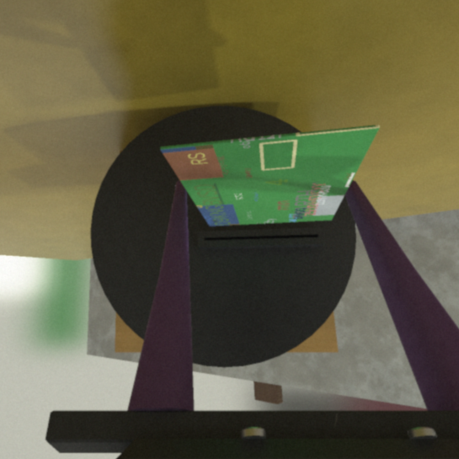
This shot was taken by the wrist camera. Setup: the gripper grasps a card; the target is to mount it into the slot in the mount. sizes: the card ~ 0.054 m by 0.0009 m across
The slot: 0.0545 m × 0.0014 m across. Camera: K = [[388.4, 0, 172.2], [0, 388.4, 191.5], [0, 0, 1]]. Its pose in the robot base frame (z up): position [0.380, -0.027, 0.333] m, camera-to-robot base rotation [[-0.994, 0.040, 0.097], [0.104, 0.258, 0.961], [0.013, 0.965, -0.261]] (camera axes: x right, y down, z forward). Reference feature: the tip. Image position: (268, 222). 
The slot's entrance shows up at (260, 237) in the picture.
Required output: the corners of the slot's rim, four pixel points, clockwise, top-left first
(205, 237), (316, 234), (316, 237), (206, 240)
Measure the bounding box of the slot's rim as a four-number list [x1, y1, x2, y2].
[205, 234, 316, 240]
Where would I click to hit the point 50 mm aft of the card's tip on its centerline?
(266, 185)
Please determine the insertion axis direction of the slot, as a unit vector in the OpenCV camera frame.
[0.11, 0.26, 0.96]
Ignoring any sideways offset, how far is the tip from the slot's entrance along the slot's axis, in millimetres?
Hard to tell when looking along the axis: roughly 5 to 26 mm. A side view would help.
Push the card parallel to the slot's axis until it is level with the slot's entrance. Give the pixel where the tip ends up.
(265, 227)
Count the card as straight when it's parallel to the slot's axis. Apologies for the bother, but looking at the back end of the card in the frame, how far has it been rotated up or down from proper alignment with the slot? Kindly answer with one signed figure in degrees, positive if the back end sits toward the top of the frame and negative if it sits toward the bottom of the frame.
+4°
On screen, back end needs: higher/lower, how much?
Lower, 4°
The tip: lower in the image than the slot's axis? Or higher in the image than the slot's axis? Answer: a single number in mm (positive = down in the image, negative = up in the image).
-5
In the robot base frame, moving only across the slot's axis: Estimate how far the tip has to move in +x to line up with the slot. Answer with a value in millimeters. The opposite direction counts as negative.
3
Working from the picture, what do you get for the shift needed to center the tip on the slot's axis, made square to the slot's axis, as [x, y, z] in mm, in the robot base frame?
[2.6, 0.0, 5.0]
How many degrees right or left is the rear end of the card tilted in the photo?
7° left.
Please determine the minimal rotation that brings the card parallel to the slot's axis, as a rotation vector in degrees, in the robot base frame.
[-4, 0, -7]
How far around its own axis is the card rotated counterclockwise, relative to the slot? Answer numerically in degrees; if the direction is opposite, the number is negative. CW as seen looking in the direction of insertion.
-1
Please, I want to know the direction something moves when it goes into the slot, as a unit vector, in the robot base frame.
[-0.01, 1.00, 0.00]
